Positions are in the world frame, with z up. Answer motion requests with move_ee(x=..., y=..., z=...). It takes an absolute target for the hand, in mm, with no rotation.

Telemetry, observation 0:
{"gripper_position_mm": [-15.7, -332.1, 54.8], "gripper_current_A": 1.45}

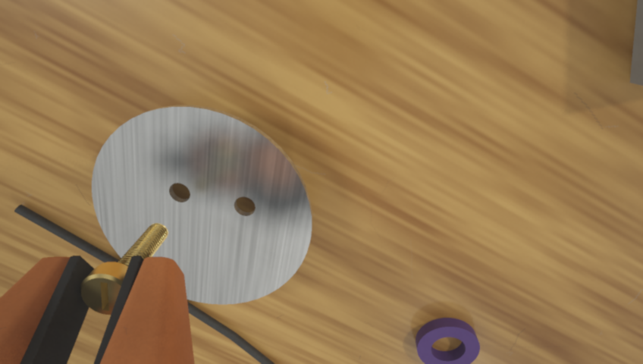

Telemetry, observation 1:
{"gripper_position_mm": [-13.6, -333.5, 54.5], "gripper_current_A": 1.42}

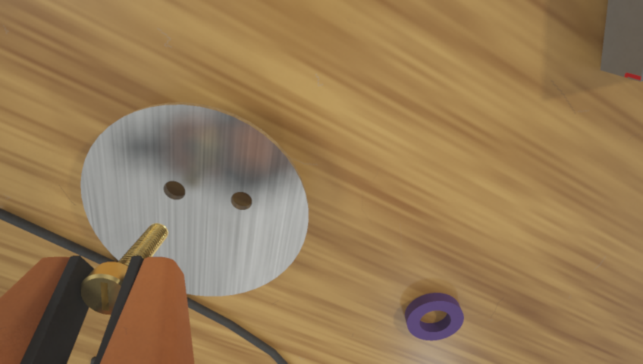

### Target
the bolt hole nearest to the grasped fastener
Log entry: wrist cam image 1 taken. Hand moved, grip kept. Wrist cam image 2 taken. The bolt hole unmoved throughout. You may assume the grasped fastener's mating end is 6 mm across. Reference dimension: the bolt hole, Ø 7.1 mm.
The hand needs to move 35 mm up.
move_ee(x=-13.6, y=-333.5, z=89.5)
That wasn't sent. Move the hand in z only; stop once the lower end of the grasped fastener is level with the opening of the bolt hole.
move_ee(x=-13.6, y=-333.5, z=39.0)
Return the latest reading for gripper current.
1.42 A
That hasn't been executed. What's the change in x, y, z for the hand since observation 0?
[2.1, -1.4, -0.3]
